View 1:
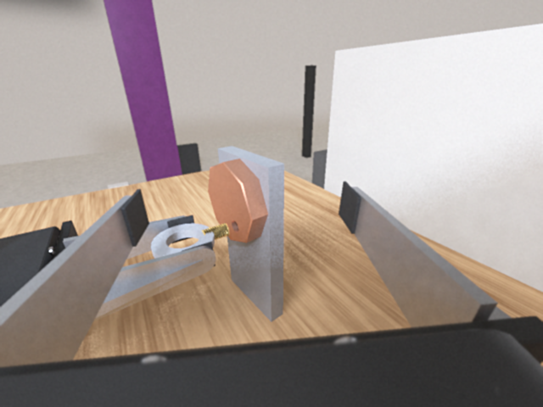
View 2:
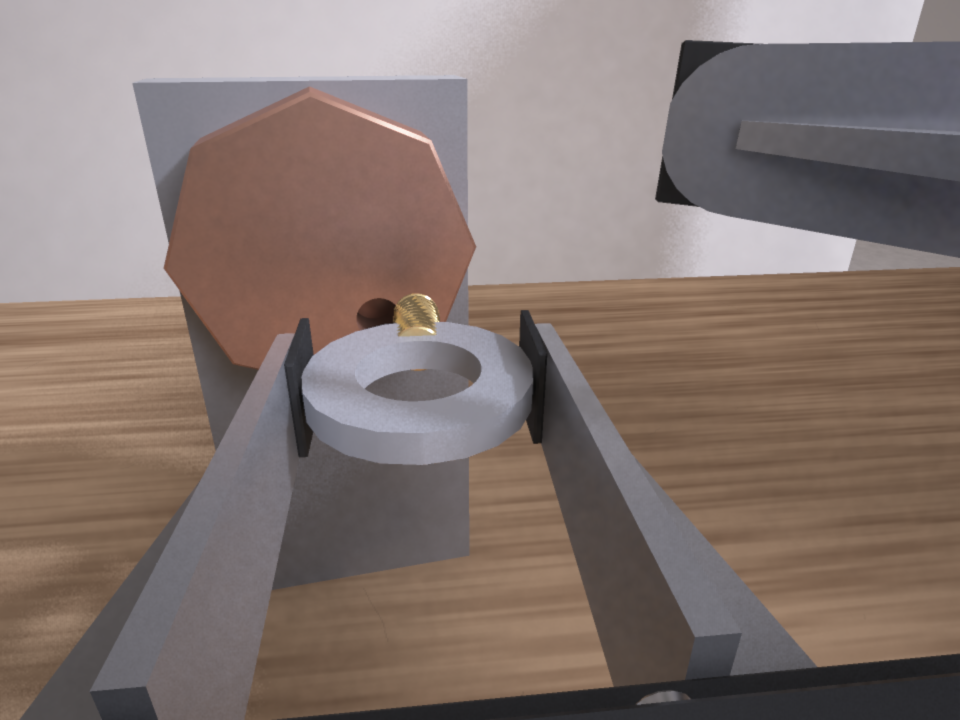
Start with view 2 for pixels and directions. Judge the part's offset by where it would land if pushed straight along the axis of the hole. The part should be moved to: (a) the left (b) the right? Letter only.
a

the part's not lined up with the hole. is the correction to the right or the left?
to the left

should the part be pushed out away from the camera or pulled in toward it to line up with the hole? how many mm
pushed out away from the camera, 3 mm

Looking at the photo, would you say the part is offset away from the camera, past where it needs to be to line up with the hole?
No

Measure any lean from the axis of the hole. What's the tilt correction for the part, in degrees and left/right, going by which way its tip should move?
7° left

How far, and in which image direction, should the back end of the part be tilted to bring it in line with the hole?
7° to the right
